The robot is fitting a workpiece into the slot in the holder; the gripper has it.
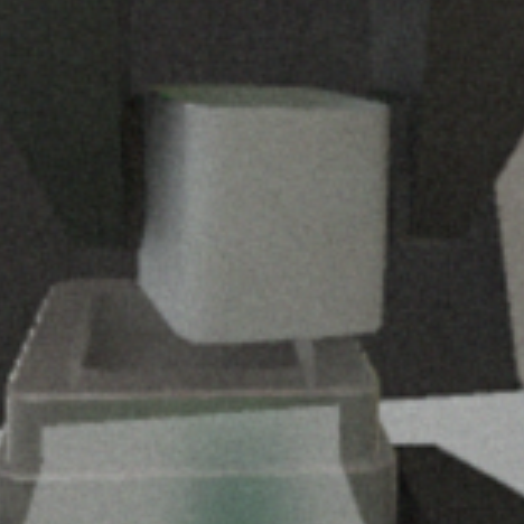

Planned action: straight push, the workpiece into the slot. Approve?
No. Tilt the workpiece's rear end 3 degrees left, pivoting on its leading end. Roll it 16 degrees clockwise, as seen from its rear end. Move the workpiece 7.2 mm left. Then push it straight in.
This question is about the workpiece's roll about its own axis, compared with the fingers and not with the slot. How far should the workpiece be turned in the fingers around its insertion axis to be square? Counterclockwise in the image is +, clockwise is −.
-16°
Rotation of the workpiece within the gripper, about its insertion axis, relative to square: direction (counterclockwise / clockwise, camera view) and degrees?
counterclockwise, 16°
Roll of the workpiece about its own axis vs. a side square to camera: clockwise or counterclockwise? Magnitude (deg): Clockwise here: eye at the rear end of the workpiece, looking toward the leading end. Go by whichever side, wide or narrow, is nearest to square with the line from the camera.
counterclockwise, 22 degrees
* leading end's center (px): x=253, y=302
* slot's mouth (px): x=190, y=324
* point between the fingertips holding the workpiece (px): x=262, y=235
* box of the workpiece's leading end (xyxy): [132, 267, 394, 347]
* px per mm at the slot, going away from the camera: 3.2
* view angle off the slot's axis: 70 degrees
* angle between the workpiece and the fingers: 3 degrees
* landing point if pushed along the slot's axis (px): x=253, y=325
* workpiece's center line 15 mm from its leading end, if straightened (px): x=252, y=170
